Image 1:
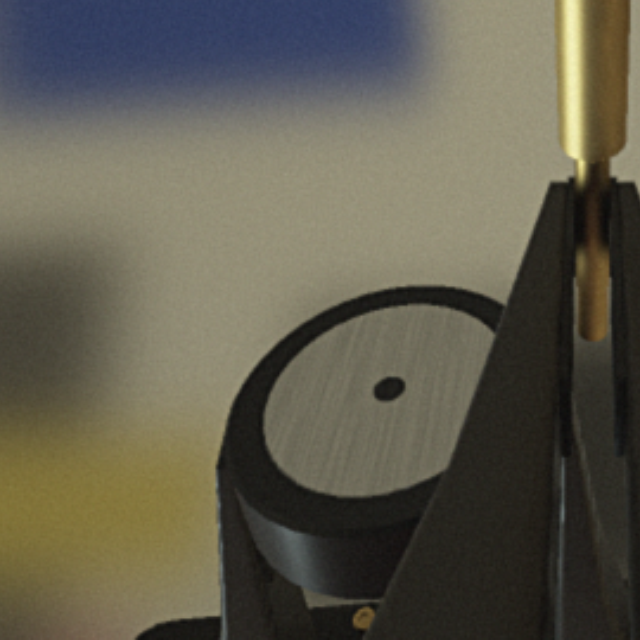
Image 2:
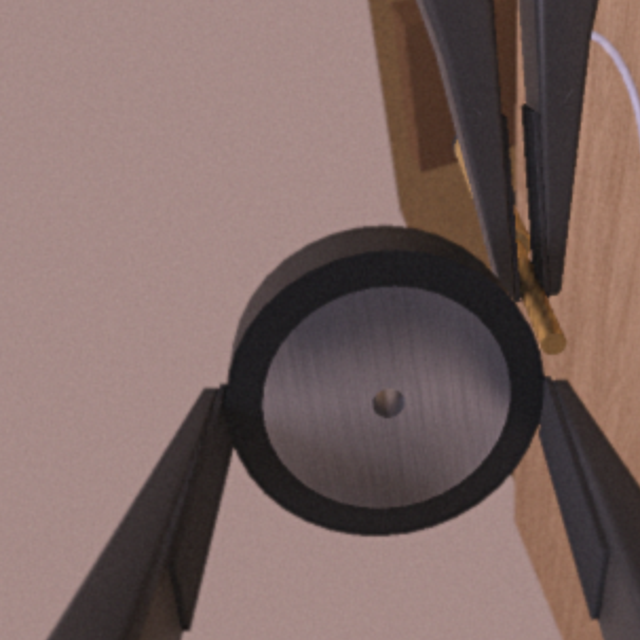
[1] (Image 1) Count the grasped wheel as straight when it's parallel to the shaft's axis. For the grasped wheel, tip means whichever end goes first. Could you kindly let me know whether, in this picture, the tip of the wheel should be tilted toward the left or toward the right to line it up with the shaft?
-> The tip should be tilted toward the right.
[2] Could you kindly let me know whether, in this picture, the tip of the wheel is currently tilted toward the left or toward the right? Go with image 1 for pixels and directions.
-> The tip is tilted toward the left.
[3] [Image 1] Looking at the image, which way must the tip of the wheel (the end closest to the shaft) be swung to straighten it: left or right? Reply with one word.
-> right
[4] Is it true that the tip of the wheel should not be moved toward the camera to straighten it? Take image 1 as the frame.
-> No
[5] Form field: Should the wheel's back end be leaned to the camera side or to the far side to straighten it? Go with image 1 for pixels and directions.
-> The back end should be leaned 9.8° to the far side.
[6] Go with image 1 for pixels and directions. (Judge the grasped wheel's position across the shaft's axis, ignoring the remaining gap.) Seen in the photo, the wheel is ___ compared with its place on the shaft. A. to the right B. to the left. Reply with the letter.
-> B
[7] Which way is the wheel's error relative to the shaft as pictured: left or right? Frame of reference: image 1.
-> Left
